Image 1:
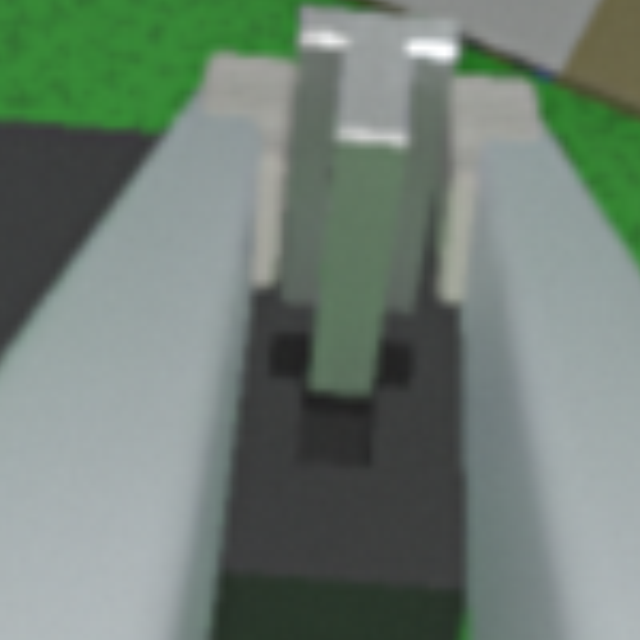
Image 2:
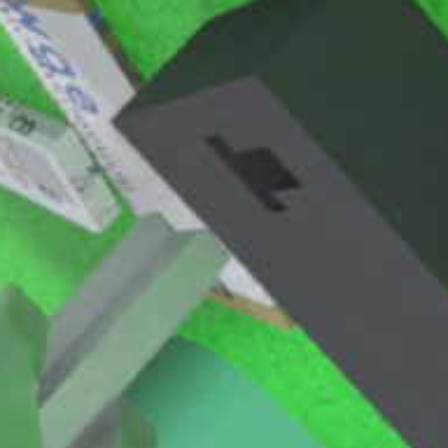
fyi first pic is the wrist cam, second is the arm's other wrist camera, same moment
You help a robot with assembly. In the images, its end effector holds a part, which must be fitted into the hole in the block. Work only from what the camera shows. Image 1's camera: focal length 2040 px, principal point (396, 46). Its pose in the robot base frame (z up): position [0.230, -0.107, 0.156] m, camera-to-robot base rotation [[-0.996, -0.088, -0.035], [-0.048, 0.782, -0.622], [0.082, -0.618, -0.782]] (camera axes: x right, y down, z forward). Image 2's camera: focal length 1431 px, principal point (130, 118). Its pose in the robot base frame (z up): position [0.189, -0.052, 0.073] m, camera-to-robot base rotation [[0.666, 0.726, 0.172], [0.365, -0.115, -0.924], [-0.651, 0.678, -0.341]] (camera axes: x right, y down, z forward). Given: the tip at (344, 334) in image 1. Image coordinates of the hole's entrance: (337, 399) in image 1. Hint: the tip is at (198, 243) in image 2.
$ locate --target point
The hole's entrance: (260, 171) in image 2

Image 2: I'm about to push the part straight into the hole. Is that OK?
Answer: Yes. It's lined up and straight, so push it straight in.
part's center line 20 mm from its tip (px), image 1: (363, 177)
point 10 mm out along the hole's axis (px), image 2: (197, 241)
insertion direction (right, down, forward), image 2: [0.65, -0.68, 0.34]
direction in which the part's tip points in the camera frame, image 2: [0.65, -0.68, 0.34]
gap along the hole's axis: 10 mm
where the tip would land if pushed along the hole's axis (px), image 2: (262, 172)
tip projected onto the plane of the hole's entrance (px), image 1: (335, 403)
